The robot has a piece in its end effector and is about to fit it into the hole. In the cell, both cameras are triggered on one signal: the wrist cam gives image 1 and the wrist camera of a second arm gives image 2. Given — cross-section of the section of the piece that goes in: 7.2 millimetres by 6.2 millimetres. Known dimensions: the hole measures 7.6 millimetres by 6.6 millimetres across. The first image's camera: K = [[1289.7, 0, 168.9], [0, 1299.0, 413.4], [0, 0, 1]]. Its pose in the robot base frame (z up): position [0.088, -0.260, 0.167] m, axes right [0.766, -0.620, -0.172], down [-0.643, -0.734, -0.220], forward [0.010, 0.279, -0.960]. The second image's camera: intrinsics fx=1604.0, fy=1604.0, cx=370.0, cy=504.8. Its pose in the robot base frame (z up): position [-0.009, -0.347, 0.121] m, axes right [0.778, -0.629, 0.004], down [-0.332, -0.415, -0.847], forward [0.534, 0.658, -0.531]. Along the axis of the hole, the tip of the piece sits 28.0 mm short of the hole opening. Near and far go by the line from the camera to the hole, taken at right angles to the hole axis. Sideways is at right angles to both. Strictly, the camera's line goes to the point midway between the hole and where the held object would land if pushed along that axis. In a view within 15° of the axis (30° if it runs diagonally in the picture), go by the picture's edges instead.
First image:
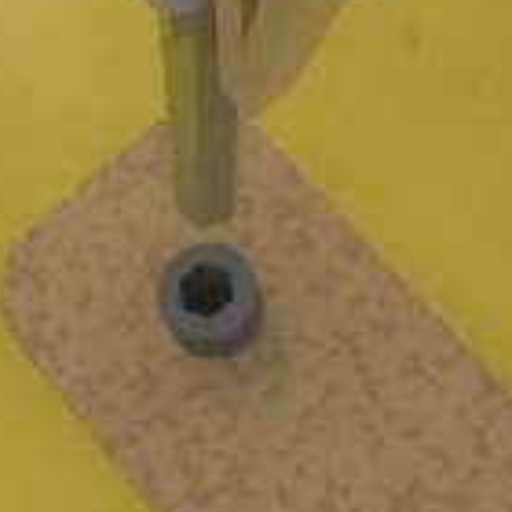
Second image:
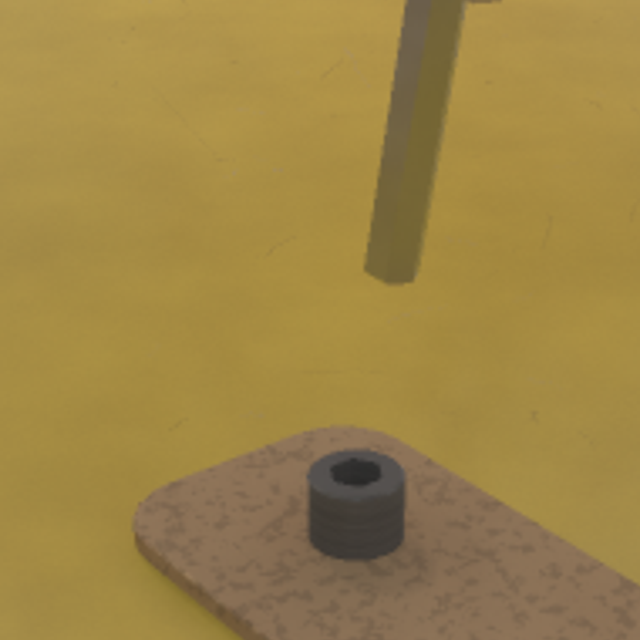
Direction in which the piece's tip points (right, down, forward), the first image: [0.03, 0.19, 0.98]
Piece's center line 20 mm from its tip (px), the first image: (206, 120)
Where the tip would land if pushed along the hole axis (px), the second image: (388, 470)
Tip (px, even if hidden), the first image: (207, 198)
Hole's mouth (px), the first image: (206, 289)
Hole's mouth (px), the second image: (356, 472)
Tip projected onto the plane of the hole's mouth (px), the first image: (239, 283)

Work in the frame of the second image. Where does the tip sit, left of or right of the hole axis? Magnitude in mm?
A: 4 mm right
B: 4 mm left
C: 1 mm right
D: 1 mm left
A
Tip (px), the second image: (391, 273)
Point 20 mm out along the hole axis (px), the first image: (180, 233)

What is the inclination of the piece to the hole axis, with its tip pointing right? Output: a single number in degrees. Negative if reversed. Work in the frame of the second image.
-8

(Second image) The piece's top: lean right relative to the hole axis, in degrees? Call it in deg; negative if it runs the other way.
8

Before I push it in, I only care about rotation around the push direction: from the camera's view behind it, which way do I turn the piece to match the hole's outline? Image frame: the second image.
Counterclockwise
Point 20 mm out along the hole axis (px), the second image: (356, 334)

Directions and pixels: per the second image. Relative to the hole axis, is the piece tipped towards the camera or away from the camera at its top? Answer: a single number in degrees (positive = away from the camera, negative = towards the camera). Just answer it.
-2

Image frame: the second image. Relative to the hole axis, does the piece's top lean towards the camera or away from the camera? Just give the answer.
Towards
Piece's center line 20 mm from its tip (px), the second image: (417, 117)
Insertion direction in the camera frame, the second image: [0.00, 0.85, 0.53]
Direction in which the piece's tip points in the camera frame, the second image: [-0.14, 0.82, 0.56]
